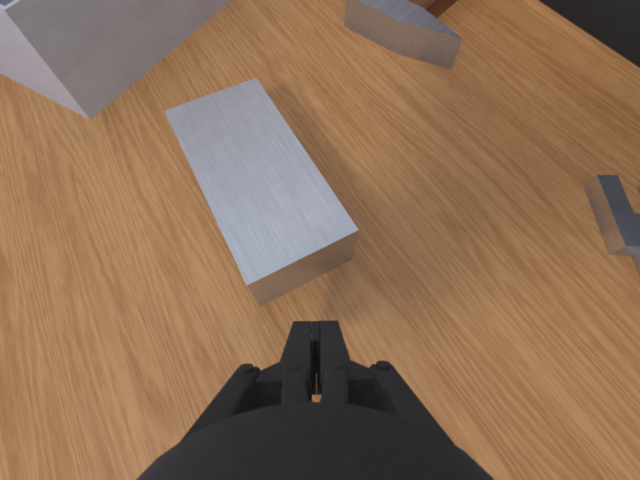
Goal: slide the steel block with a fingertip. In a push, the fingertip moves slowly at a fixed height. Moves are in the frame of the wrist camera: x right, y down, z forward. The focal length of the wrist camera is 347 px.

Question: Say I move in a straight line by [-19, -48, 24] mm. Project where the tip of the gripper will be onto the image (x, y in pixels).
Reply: [281, 242]

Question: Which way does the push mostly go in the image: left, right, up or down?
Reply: up

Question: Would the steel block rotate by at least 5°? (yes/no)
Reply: no
